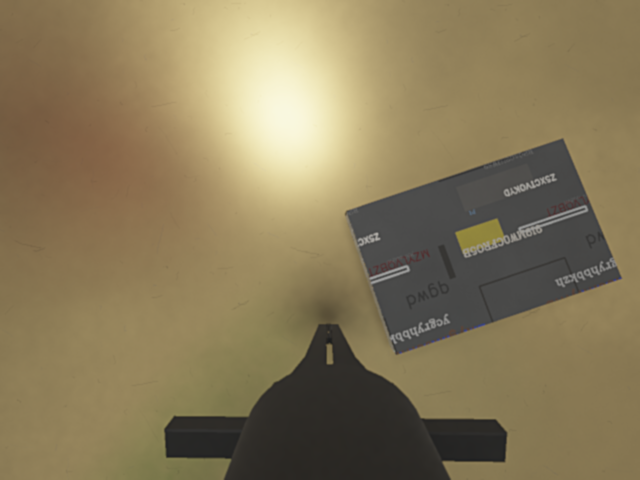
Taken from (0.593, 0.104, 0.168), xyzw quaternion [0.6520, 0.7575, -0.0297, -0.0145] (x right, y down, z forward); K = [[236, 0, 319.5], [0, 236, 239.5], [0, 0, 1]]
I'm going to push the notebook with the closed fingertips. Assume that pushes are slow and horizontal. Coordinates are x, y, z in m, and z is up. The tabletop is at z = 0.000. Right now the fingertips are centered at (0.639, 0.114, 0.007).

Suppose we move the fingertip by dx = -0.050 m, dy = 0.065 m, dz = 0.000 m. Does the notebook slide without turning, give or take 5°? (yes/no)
yes

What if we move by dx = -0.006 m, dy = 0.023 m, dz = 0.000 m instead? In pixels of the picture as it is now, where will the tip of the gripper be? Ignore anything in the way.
(364, 323)

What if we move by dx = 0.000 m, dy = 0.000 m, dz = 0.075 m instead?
(332, 390)
